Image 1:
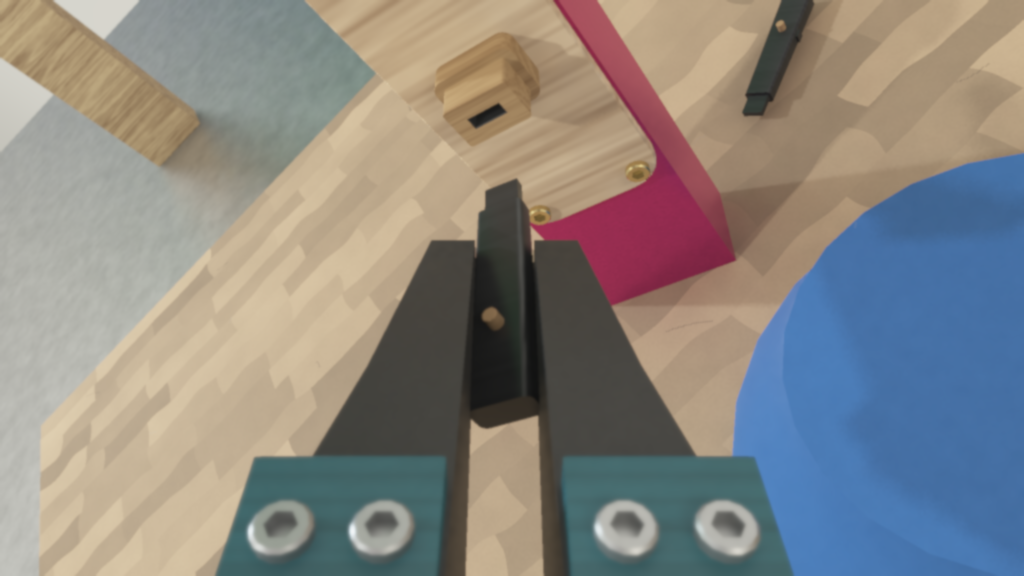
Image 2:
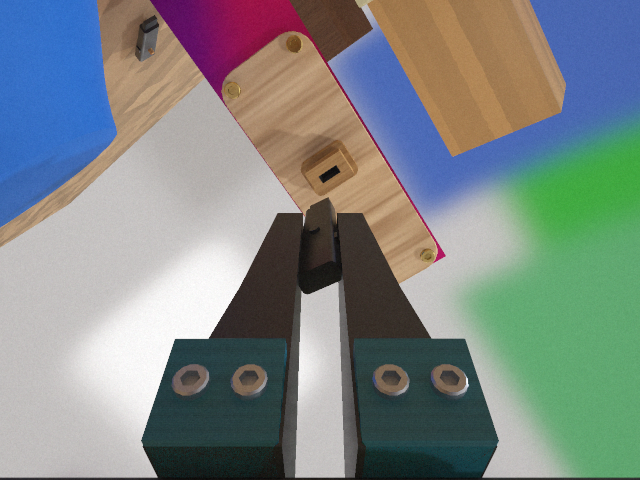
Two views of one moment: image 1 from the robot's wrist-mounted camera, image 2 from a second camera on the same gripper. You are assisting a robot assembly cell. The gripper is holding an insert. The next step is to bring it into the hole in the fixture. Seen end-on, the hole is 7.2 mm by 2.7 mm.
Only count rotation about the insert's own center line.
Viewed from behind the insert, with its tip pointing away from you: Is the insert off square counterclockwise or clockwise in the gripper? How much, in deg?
27° counterclockwise

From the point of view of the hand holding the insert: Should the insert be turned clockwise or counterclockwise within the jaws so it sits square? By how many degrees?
27° clockwise

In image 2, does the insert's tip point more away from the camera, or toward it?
away

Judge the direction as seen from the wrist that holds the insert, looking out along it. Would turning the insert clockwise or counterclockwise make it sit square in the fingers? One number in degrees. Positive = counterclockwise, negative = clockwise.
-27
